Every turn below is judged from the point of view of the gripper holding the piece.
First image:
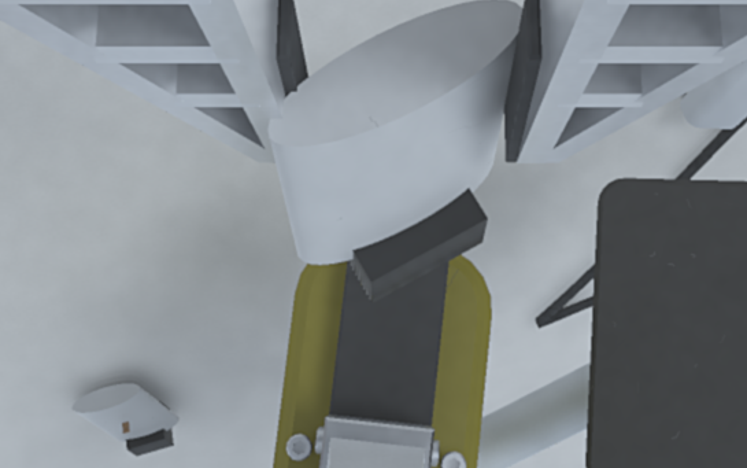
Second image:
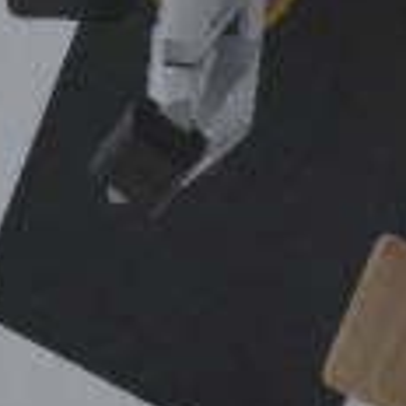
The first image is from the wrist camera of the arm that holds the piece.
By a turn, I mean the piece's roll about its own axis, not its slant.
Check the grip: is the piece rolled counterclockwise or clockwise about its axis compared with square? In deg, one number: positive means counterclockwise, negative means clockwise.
30

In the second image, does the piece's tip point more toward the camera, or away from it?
Toward
